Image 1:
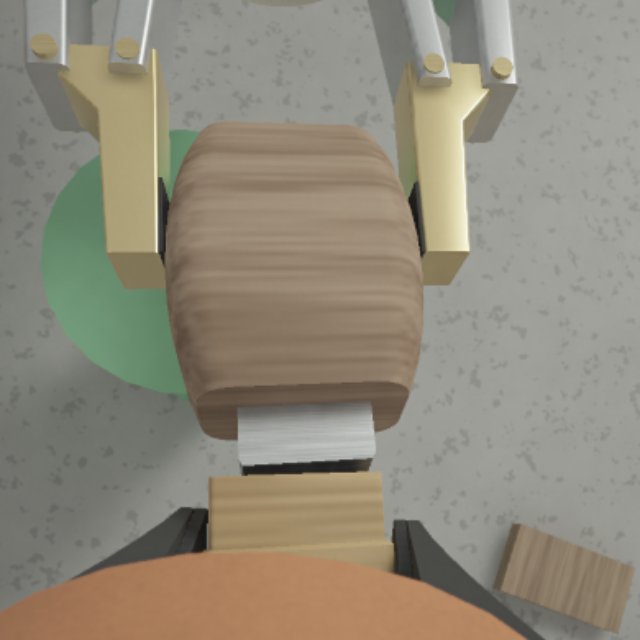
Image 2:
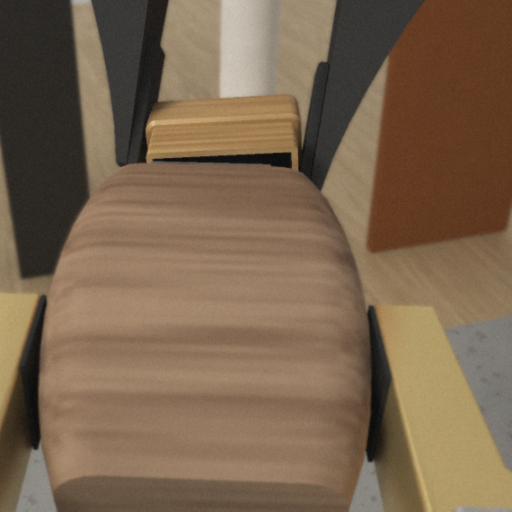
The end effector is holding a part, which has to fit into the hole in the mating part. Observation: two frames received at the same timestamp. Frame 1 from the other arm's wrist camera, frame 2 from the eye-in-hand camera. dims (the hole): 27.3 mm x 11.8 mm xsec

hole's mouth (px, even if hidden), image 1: (293, 477)
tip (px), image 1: (308, 469)
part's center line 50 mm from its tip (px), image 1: (292, 241)
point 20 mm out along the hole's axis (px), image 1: (290, 370)
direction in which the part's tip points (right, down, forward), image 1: [0.11, 0.91, -0.40]
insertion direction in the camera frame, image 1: [0.05, 0.98, -0.20]
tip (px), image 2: (210, 178)
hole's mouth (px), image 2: (223, 182)
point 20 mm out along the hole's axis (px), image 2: (220, 234)
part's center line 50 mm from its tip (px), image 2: (203, 393)
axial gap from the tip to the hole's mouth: 1.3 mm
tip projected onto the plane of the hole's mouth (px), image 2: (210, 175)
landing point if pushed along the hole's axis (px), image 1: (308, 476)

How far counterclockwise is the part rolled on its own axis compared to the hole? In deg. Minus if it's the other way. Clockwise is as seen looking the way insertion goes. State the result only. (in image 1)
-6

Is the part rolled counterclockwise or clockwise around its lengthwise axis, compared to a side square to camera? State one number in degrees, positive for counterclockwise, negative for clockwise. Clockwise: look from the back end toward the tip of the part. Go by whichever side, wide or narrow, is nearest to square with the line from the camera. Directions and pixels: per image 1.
4

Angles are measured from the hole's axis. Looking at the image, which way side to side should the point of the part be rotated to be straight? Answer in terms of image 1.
Left

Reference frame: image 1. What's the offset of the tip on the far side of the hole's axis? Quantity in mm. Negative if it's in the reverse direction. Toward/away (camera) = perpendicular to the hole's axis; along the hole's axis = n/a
-1.3

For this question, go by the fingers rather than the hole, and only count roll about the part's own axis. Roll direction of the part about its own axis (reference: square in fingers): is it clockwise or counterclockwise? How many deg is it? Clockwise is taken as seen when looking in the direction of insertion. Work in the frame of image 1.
0°

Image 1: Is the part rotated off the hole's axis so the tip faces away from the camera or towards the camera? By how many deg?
towards, 13°

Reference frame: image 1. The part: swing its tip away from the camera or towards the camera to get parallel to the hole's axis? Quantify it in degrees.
away, 13°
